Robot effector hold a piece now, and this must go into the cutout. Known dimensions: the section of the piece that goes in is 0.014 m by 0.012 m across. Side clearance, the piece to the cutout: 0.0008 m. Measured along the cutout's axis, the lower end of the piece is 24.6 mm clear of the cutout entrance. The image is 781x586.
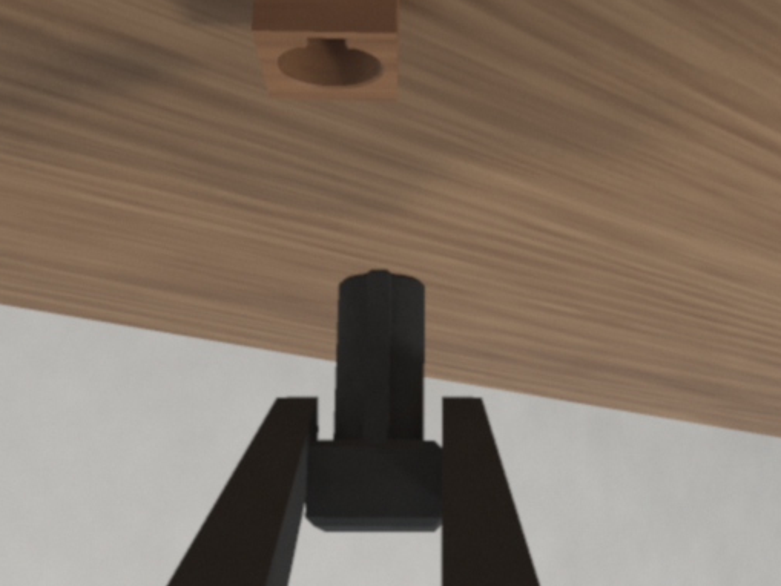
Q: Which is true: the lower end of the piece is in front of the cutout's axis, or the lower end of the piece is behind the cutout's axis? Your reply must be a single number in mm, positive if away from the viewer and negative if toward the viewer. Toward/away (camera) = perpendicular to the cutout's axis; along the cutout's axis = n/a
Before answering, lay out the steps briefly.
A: Tip at [382, 282], cutout at [329, 68]
Gap along the axis ≈ 24.6 mm
Pushed straight in, it lands at [385, 117]
Its miss has a component of 47.3 px away from the viewer
Scale that way ≈ 2.81 px/mm
Offset = 47.3 / 2.81 = 16.8 mm
Answer: 16.8
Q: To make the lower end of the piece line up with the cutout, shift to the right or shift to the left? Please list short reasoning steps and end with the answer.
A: Tip at [382, 282], cutout at [329, 68]
Gap along the axis ≈ 24.6 mm
Pushed straight in, it lands at [385, 117]
Its miss has a component of 57.7 px to the right
Scale that way ≈ 7.23 px/mm
Offset = 57.7 / 7.23 = 8.0 mm
Answer: Left
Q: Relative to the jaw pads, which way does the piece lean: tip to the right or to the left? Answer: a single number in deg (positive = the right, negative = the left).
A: 0
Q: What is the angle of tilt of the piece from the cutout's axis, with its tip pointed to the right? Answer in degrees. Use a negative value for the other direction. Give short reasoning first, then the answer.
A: Tip at [382, 282]
30 mm back along its center line: [377, 506]
If it were straight, that would be at [377, 506]
The difference has a component of 0.0 px to the left
At about 7.68 px/mm, that's 0.0 / 7.68 = 0.0 mm
Its rear end leans asin(0.0 / 30) = 0° that way
Answer: 0
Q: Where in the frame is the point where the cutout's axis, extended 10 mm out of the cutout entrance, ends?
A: [326, 138]
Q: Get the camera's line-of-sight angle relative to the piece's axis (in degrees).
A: 76°
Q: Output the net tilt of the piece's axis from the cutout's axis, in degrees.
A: 0°
